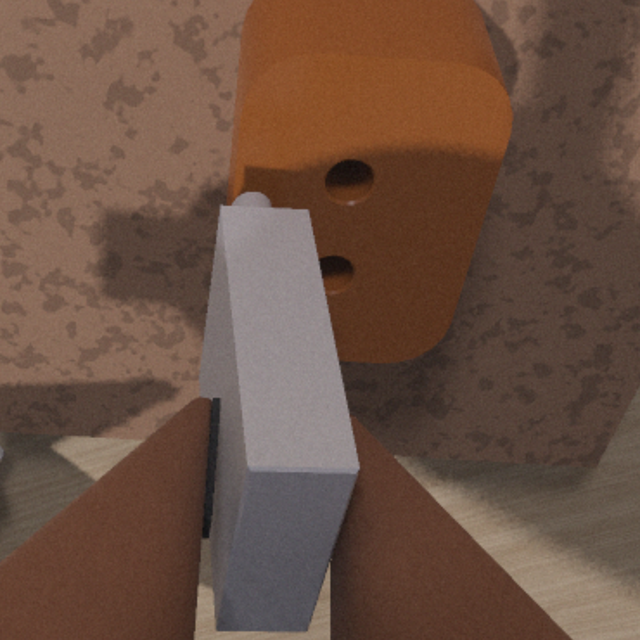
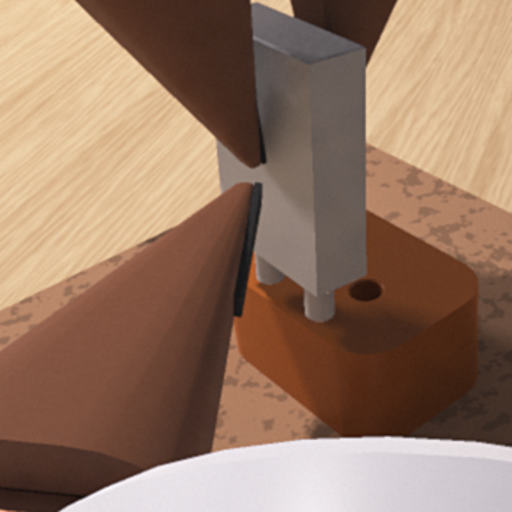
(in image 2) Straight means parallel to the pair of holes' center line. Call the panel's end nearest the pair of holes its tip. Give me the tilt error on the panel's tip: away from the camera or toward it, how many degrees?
Toward the camera, 3°
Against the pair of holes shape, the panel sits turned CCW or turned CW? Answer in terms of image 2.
CW
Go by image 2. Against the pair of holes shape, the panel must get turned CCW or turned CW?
CCW
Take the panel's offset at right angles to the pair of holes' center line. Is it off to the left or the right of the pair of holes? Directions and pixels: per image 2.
left
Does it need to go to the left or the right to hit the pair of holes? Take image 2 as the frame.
right
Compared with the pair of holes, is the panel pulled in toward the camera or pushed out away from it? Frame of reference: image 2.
Pulled in
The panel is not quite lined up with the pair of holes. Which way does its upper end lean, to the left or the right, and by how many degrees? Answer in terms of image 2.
To the right, 4°
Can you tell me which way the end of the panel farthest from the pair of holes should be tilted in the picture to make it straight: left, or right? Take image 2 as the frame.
Left
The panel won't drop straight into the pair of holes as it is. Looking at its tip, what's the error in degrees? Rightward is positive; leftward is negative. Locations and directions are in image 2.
-4°
